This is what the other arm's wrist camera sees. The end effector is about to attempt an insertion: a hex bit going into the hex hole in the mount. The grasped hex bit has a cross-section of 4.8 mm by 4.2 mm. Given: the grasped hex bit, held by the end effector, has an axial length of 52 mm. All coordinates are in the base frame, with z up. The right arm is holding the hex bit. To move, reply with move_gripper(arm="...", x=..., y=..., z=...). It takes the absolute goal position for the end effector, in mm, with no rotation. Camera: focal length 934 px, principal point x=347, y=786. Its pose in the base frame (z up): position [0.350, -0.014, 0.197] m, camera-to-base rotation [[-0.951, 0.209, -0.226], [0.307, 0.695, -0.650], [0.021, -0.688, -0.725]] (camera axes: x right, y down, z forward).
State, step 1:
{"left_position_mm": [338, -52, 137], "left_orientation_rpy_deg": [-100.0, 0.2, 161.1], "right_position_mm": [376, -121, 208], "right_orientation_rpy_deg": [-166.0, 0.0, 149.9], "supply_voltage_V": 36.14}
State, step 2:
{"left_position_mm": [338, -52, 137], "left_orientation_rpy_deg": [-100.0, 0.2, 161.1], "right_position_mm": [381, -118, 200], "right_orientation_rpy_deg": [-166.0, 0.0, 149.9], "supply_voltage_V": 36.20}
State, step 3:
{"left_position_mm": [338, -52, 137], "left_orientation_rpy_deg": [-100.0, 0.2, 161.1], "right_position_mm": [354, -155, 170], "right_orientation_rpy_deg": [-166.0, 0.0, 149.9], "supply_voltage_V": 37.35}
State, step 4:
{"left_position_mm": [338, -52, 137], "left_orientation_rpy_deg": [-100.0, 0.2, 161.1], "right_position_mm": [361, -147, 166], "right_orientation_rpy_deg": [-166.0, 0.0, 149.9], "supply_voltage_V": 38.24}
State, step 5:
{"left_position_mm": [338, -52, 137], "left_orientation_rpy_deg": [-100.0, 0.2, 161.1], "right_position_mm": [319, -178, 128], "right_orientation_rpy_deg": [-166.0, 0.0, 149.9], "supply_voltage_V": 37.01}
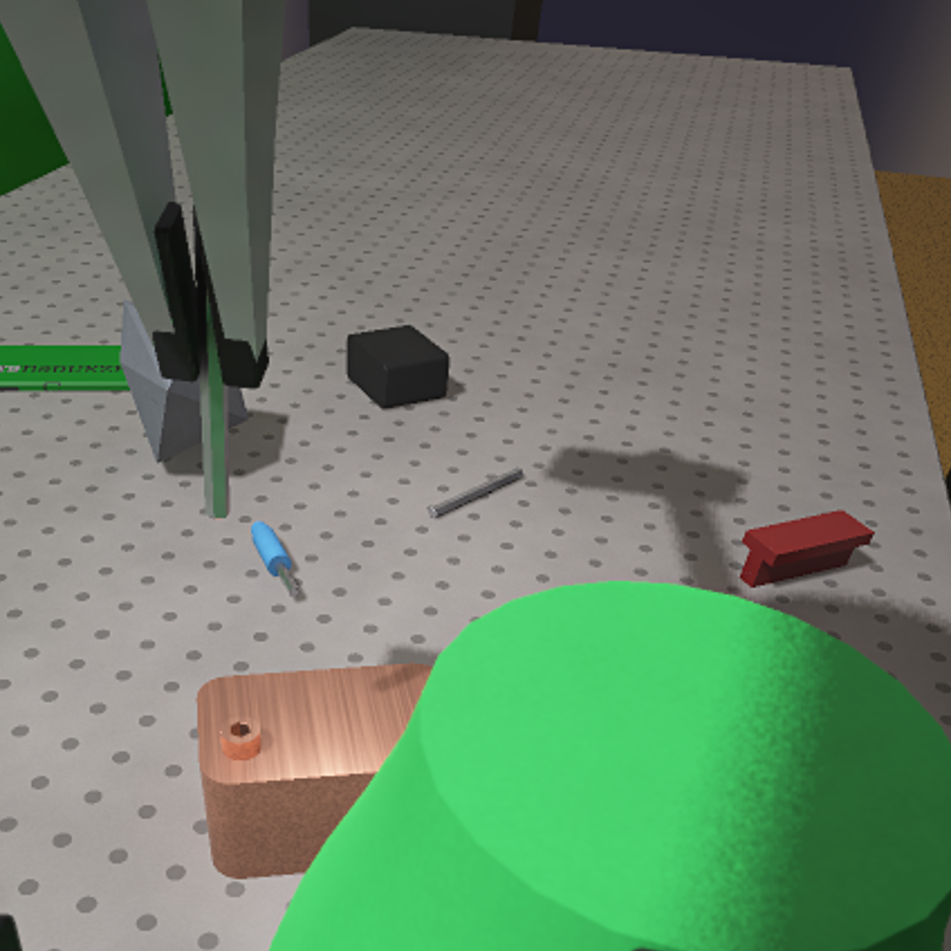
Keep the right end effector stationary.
move_gripper(arm="right", x=319, y=-178, z=128)

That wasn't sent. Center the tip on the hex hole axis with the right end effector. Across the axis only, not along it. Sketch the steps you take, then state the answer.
Now at [319, -178, 128]
Move by [-1, -1, 0]
x: 319 - 1 = 318
y: -178 - 1 = -179
z: 128 + 0 = 128
So: move_gripper(arm="right", x=318, y=-179, z=128)

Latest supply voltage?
37.01 V
